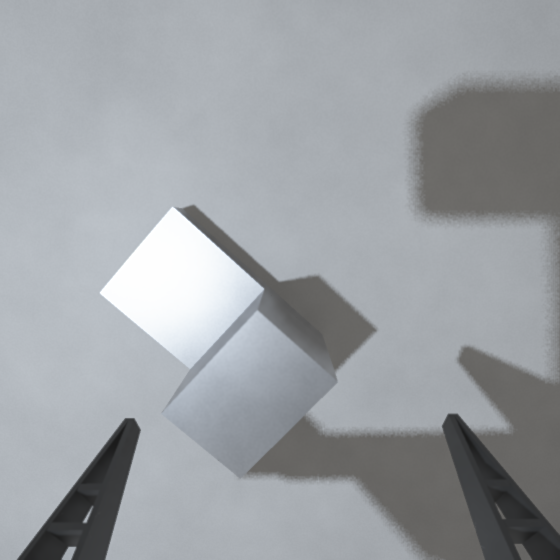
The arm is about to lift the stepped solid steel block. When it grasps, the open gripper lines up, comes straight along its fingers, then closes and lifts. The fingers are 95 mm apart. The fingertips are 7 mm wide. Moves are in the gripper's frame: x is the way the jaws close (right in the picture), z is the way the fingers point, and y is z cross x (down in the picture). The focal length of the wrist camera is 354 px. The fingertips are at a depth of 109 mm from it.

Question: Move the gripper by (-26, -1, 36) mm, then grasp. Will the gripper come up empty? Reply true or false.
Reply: false

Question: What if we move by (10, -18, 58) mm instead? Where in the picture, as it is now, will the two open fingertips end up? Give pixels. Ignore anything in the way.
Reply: (195, 265) and (430, 259)

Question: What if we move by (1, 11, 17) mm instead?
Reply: (161, 395) and (421, 392)

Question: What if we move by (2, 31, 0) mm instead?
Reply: (166, 468) and (426, 465)

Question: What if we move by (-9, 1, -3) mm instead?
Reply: (106, 436) and (417, 432)

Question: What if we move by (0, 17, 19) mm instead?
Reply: (165, 400) and (414, 396)

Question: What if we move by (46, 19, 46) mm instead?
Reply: (284, 345) and (500, 341)

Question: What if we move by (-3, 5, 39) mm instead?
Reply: (164, 338) and (399, 334)

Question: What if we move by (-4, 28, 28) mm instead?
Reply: (168, 396) and (393, 392)
